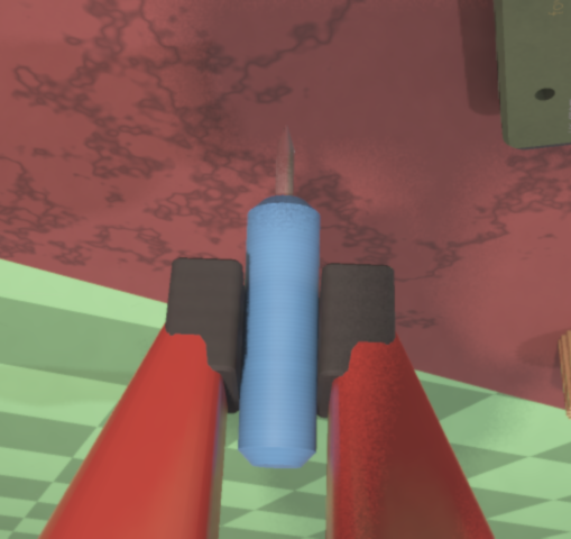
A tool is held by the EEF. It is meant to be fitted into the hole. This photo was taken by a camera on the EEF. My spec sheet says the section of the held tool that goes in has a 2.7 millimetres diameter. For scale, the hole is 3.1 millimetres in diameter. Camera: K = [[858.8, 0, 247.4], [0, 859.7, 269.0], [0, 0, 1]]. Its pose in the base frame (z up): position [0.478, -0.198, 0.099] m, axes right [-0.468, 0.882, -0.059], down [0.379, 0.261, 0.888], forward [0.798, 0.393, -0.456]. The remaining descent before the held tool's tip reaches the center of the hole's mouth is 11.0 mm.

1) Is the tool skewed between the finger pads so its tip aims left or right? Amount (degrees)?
1° left
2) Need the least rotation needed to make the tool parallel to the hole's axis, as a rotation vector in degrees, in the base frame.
[6, -8, 0]
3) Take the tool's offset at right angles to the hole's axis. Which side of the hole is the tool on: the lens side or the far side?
the lens side
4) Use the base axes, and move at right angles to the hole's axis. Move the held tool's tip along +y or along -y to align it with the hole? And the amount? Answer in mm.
37.5 mm +y
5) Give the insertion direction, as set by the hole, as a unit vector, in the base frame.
[0.00, 0.00, -1.00]
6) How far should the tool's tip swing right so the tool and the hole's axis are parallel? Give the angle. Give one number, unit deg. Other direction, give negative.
-1
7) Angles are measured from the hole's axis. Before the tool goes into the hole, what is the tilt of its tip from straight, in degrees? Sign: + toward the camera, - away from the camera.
+10°
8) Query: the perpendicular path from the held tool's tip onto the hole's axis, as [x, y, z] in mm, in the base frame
[-16.2, 37.5, 0.0]
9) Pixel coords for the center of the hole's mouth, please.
(544,94)
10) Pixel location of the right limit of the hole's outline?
(555,93)
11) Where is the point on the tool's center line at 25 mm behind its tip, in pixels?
(281,285)
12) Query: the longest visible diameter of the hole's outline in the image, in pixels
21
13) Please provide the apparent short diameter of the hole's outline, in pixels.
12
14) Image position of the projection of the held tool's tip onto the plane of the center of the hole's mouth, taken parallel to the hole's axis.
(289,68)
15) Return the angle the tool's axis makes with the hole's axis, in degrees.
10
